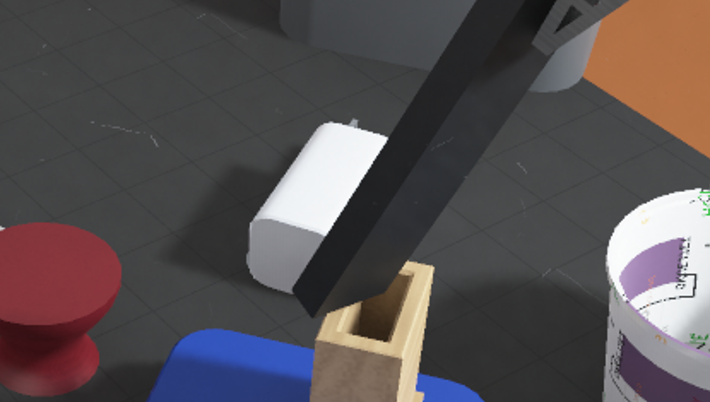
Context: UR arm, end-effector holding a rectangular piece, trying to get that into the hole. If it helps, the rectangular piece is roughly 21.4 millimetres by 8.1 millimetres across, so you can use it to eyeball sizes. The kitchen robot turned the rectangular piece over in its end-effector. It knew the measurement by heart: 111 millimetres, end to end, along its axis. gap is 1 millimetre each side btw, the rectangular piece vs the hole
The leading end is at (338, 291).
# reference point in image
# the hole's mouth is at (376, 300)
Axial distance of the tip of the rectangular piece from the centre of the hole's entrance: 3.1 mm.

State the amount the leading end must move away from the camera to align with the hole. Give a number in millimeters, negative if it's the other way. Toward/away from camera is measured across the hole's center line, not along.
2.0
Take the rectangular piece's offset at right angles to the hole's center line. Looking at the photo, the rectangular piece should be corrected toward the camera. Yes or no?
No
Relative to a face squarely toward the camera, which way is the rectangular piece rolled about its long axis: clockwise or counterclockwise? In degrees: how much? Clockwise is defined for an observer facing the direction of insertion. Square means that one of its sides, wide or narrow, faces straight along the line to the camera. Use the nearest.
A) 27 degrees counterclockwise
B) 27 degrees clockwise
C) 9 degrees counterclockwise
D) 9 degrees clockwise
B
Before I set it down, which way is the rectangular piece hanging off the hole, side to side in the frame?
Left
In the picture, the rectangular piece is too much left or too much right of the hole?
Too much left
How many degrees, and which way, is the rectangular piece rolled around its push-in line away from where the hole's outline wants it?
36° clockwise.
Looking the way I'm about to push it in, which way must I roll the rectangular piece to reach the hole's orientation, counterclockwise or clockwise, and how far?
Counterclockwise, 36°.
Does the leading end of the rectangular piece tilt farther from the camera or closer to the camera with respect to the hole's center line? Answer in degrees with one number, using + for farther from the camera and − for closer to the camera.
7
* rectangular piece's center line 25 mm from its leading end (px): (387, 218)
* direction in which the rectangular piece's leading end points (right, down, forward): [-0.33, 0.57, 0.75]
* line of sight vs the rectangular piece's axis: 46 degrees
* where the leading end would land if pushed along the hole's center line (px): (337, 302)
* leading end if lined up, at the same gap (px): (377, 289)
